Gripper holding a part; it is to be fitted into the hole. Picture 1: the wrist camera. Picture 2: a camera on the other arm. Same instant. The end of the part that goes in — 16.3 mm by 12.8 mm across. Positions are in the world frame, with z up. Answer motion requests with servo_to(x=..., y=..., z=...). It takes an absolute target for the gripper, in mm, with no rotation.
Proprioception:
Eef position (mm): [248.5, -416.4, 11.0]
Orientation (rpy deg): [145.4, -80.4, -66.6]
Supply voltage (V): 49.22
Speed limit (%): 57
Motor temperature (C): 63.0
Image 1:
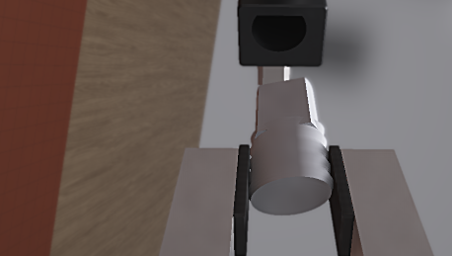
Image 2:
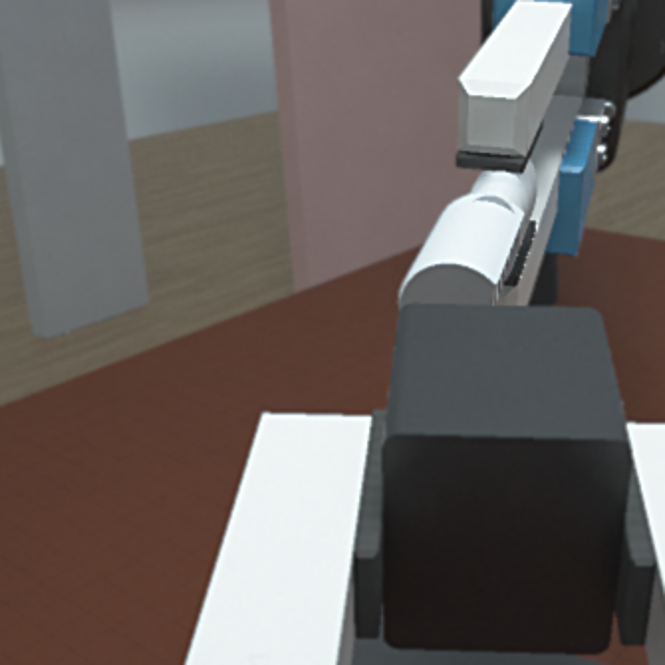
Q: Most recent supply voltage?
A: 49.22 V
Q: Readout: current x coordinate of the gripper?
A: 248.5
